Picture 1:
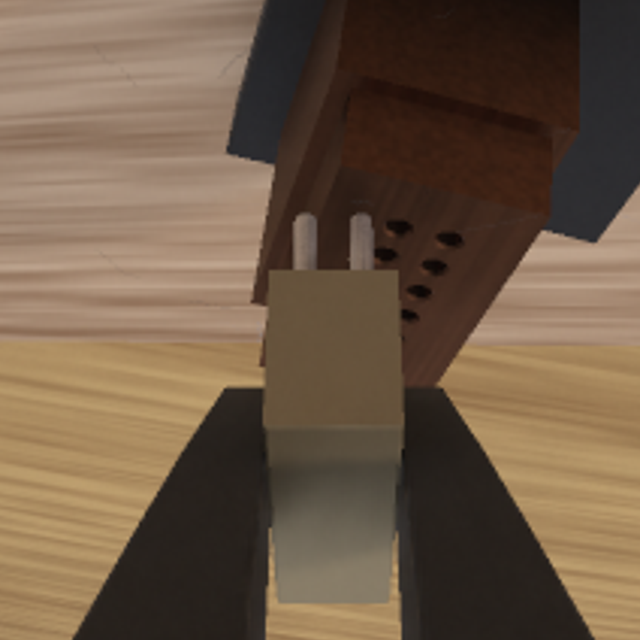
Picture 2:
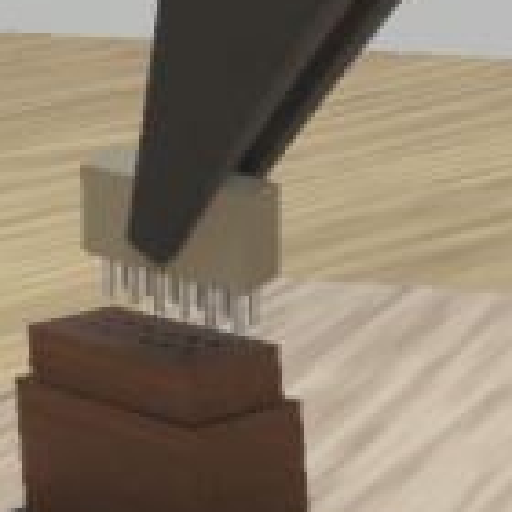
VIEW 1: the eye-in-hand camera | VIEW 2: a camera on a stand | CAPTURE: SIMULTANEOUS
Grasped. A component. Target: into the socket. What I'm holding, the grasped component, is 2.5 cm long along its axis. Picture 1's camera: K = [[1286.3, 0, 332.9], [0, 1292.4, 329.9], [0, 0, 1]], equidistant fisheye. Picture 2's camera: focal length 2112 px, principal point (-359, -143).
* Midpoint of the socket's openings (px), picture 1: (388, 300)
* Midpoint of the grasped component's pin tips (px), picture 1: (333, 308)
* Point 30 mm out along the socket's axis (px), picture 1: (357, 575)
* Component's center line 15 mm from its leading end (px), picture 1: (333, 433)
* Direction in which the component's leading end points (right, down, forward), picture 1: [0.00, -0.79, 0.62]
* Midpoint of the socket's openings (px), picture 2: (148, 334)
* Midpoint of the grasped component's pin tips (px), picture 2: (180, 309)
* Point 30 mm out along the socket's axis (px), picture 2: (135, 159)
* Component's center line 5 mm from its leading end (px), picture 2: (179, 282)
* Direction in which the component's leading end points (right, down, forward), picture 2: [0.07, 0.98, 0.19]
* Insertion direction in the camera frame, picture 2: [0.08, 1.00, 0.01]
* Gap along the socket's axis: 3.5 mm
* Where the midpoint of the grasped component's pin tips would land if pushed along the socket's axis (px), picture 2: (181, 329)
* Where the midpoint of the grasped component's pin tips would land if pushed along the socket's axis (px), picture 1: (337, 279)
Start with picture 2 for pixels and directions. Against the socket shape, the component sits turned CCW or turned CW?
CCW
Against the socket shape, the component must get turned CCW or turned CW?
CW
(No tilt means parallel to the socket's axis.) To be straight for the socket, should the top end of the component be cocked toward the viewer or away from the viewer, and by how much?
Away from the viewer, 10°
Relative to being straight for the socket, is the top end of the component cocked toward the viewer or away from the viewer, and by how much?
Toward the viewer, 10°
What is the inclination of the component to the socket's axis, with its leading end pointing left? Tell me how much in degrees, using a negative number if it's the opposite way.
3
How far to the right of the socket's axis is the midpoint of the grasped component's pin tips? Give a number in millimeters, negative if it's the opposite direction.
5.6
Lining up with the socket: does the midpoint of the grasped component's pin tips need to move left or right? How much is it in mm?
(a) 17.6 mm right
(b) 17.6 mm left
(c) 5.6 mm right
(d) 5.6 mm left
d
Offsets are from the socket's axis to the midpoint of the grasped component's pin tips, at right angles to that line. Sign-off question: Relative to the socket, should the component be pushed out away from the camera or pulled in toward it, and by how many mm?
In toward the camera, 2.6 mm
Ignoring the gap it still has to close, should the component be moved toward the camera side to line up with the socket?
Yes
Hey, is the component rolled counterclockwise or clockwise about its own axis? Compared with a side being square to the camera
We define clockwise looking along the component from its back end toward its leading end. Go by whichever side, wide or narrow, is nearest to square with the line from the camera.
Clockwise
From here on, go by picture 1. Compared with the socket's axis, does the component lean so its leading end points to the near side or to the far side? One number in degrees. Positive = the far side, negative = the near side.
8
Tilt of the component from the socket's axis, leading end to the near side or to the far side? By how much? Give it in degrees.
Far side, 8°
